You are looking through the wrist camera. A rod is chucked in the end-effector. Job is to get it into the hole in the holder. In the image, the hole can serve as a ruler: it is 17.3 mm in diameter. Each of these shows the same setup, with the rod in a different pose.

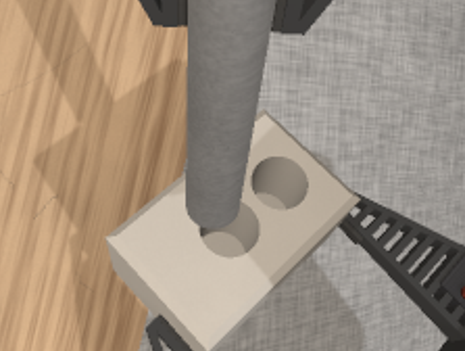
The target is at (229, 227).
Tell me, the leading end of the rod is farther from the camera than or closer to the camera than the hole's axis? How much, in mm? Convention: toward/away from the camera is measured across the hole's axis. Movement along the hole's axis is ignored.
farther, 1 mm

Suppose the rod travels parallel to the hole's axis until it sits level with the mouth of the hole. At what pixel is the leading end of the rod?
(209, 218)

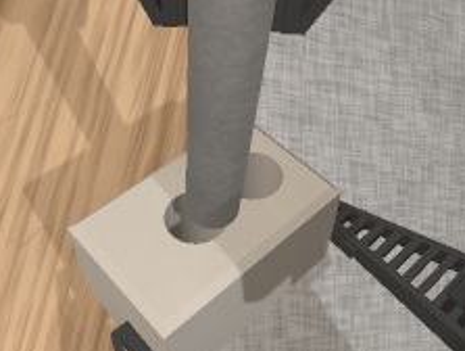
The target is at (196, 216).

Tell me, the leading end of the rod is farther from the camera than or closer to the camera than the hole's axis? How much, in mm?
farther, 2 mm

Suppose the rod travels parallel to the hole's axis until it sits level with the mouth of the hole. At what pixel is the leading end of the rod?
(213, 210)

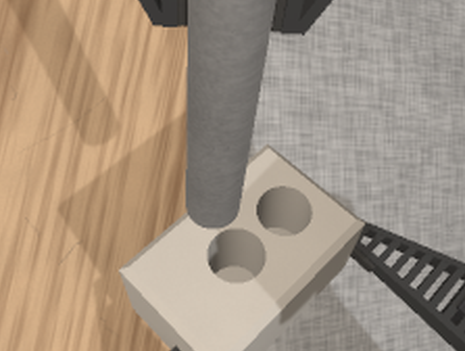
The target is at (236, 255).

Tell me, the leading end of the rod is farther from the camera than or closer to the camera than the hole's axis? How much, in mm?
farther, 5 mm

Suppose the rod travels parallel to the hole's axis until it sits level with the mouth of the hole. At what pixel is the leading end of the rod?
(213, 239)

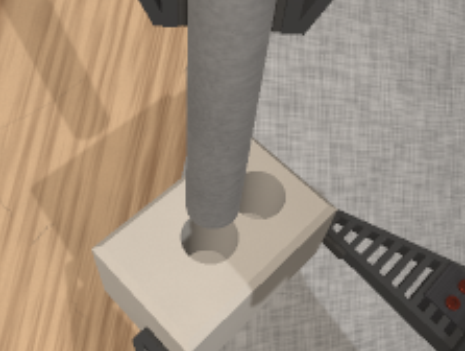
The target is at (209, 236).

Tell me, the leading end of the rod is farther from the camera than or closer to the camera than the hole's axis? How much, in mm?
0 mm

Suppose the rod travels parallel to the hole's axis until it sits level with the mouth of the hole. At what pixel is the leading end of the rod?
(209, 236)

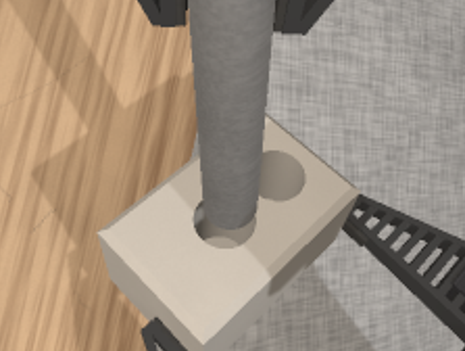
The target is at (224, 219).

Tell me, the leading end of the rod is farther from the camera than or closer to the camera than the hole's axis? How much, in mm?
farther, 1 mm

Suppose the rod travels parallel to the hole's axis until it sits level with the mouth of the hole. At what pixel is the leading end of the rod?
(228, 215)

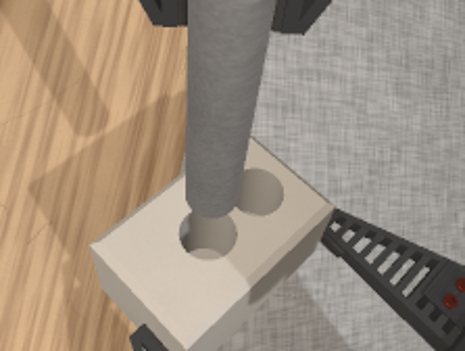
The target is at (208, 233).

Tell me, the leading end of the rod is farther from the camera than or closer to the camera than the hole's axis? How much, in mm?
farther, 2 mm

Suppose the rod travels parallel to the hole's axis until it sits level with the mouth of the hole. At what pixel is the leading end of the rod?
(208, 226)

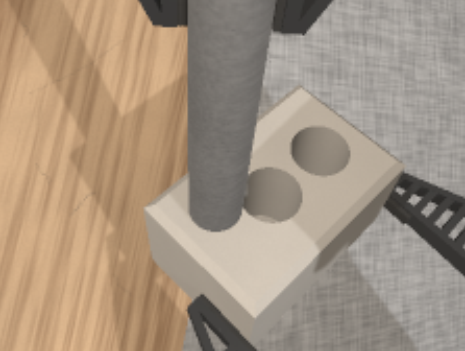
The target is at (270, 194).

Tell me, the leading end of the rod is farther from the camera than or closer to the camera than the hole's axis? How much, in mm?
closer, 6 mm

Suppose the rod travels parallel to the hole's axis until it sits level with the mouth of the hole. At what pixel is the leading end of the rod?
(215, 207)

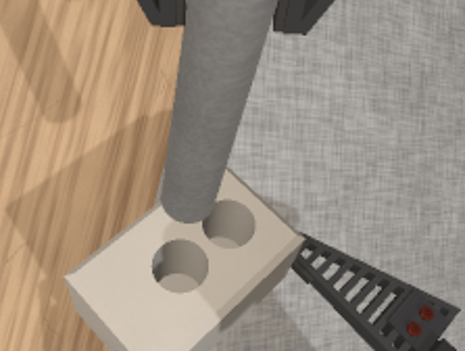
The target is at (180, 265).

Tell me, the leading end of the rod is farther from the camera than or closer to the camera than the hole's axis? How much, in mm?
farther, 7 mm

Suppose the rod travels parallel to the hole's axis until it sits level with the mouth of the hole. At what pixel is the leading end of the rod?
(183, 245)
